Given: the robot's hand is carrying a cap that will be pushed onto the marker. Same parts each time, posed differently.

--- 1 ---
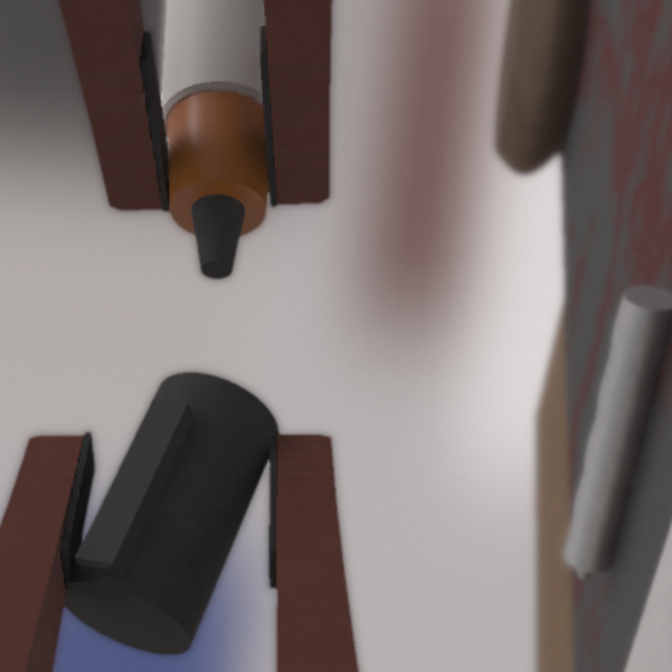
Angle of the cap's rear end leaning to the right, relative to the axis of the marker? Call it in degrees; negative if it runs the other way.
-19.7
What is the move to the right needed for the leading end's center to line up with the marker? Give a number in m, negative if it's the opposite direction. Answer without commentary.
-0.0007
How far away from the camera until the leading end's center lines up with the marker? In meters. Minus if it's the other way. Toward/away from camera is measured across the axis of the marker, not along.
-0.0126
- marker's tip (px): [216, 270]

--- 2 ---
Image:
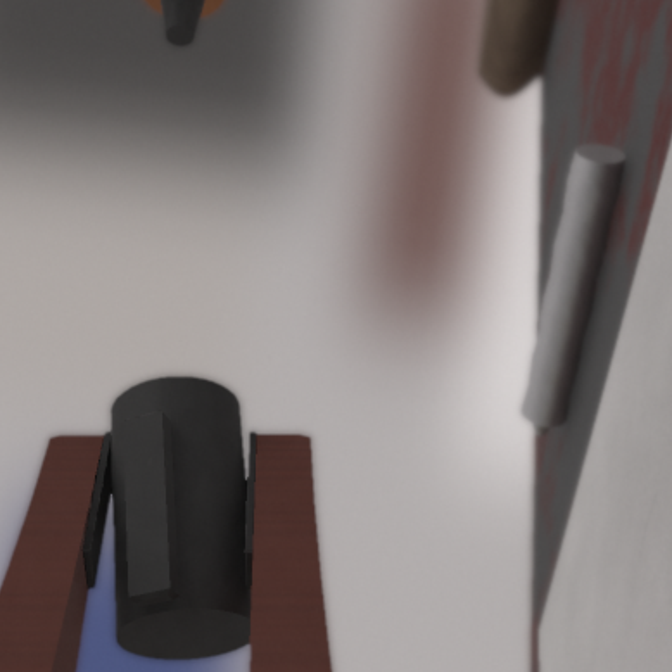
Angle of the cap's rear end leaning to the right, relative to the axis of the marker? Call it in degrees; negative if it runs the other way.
5.5
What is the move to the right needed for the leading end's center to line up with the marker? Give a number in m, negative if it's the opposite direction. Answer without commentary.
-0.0024
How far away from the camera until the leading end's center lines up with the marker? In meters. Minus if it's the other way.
-0.0111
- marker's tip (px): [179, 36]

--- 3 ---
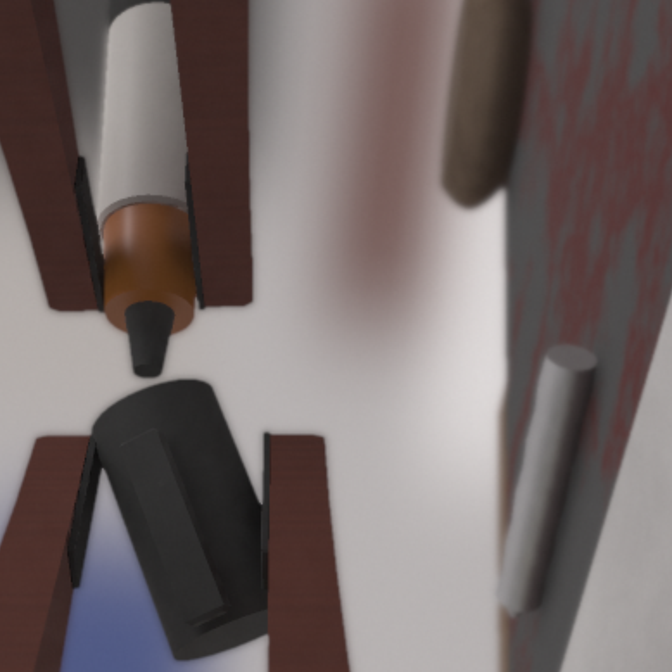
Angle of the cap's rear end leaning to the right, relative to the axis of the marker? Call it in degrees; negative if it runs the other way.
21.5
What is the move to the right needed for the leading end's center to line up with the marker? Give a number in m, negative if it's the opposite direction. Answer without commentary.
-0.0007
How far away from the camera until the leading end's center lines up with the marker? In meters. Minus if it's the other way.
0.0047
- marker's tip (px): [147, 371]

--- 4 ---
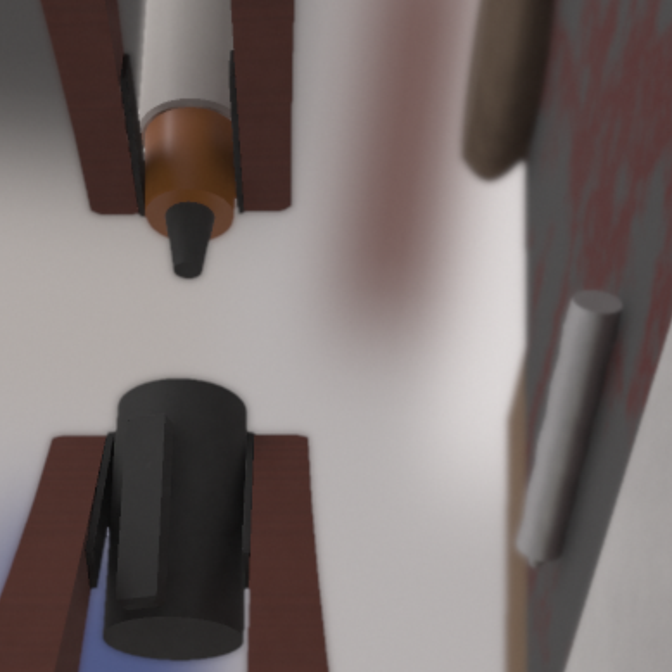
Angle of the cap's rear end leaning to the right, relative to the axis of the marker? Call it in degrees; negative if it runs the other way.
0.0
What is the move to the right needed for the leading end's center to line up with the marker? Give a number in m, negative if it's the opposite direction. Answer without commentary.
0.0000
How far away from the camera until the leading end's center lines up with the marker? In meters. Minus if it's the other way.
0.0000
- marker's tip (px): [187, 271]

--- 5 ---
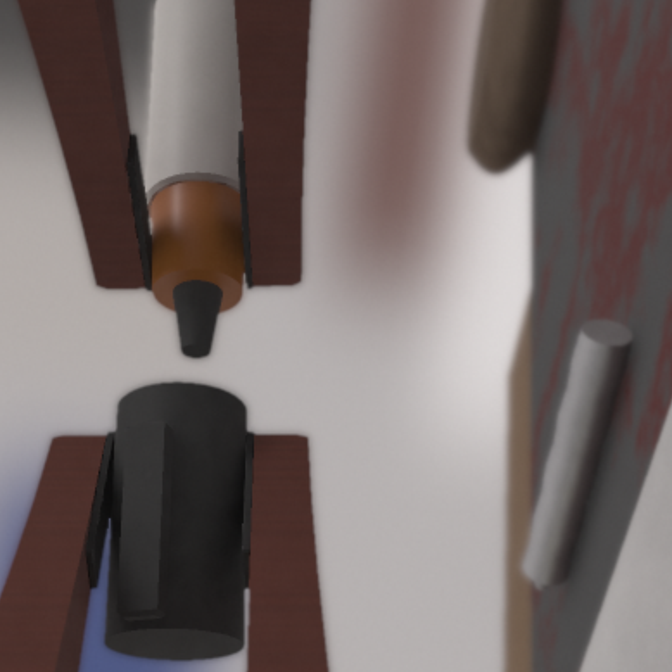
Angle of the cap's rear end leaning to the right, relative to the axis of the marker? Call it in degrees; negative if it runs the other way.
0.1
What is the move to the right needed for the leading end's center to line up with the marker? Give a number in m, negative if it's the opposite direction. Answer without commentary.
0.0015
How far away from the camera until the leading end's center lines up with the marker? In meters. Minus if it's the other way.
0.0030
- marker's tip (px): [195, 351]

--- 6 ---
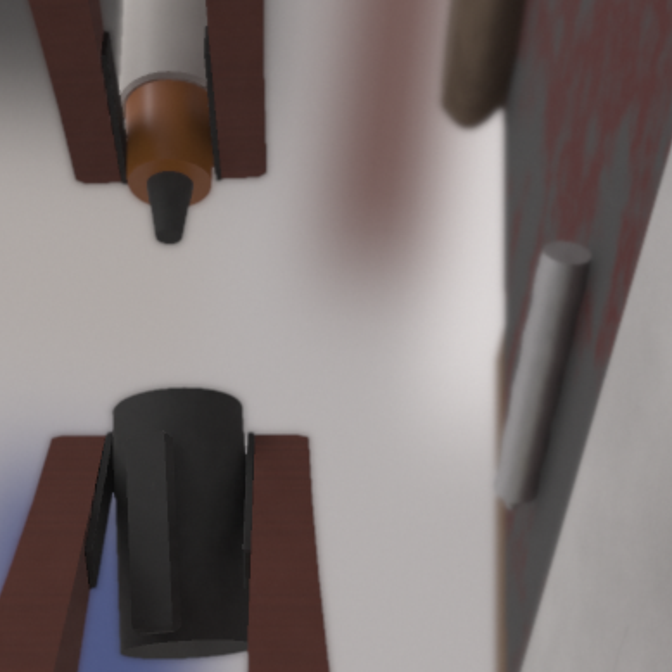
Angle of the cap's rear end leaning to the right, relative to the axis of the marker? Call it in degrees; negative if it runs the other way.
3.6
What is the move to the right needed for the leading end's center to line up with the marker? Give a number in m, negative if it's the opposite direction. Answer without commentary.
-0.0016
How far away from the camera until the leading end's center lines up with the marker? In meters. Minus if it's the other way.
0.0079
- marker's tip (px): [168, 237]
